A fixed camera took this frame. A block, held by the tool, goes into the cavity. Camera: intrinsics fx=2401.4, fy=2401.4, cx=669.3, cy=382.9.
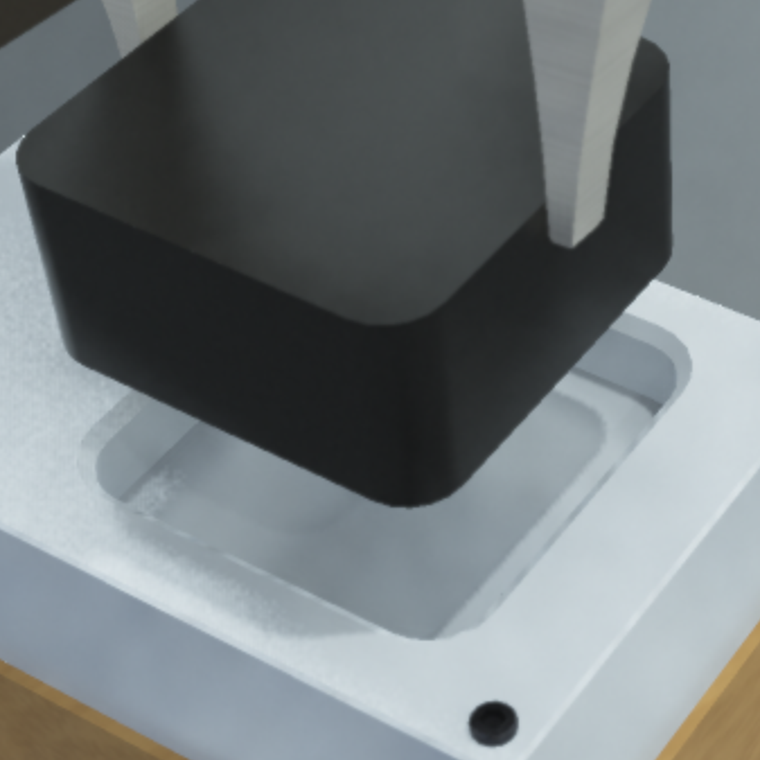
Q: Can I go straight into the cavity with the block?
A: Yes. It's lined up and straight, so guide it straight in.
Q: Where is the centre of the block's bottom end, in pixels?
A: (372,288)
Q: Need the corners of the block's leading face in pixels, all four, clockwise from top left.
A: (36,344), (329,92), (694,235), (426,526)
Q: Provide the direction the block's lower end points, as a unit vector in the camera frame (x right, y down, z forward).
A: [0.01, 0.72, 0.70]
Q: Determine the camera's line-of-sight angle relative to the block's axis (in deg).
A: 49
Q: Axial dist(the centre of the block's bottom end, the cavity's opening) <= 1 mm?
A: No
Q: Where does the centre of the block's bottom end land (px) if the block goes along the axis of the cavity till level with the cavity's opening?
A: (388,409)
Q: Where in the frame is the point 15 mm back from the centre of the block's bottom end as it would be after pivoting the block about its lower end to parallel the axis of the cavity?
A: (360,196)
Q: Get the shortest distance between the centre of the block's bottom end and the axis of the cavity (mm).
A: 0.2
